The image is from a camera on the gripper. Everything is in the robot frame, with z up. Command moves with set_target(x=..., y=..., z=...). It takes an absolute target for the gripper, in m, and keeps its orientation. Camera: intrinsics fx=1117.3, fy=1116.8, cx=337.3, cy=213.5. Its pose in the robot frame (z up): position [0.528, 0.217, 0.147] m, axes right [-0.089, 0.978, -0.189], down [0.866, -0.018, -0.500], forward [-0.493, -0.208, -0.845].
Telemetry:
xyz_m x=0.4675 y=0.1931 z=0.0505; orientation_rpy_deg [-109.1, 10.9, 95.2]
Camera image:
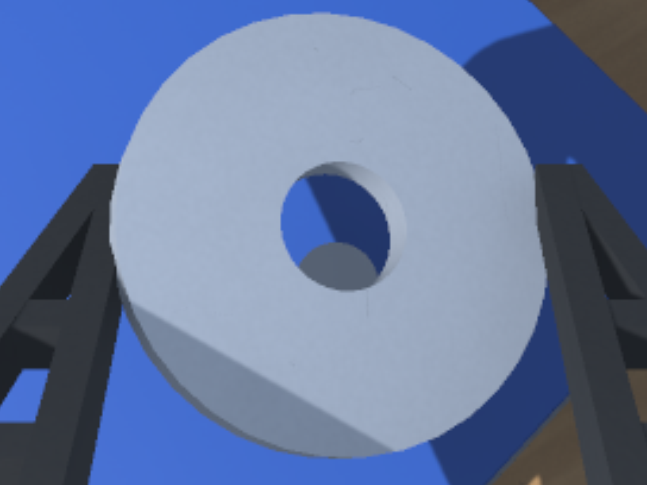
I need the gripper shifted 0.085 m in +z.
set_target(x=0.4675, y=0.1931, z=0.1355)
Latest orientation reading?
[-109.1, 10.9, 95.2]
